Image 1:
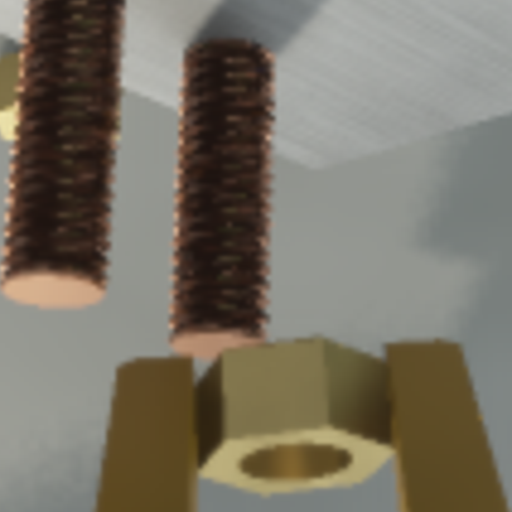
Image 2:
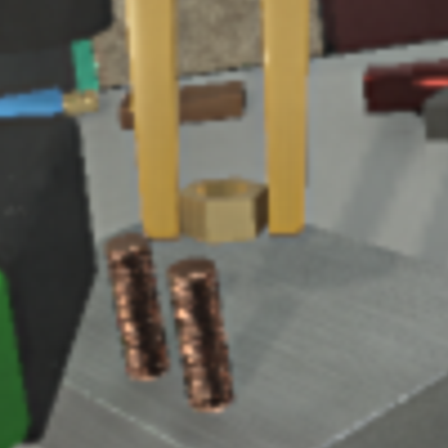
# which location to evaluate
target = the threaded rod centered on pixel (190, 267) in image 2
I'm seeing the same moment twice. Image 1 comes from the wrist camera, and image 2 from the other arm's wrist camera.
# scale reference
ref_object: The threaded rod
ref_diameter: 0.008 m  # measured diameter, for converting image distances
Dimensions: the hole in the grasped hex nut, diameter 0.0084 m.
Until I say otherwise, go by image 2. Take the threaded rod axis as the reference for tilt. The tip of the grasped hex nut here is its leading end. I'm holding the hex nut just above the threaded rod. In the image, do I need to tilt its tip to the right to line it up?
Yes
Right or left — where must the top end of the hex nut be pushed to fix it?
It must be pushed to the left.
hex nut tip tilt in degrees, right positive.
-5
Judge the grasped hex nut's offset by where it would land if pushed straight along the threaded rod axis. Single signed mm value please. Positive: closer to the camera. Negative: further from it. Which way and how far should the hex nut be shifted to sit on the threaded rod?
4.9
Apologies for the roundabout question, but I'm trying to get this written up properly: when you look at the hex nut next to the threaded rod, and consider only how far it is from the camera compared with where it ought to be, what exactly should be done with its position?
Move it closer to the camera
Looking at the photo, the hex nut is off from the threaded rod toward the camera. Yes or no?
No
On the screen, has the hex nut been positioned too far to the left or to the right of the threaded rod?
It has been positioned too far to the right.
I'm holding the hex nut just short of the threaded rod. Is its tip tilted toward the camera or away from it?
Toward the camera.
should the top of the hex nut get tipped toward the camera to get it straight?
yes
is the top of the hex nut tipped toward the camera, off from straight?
no
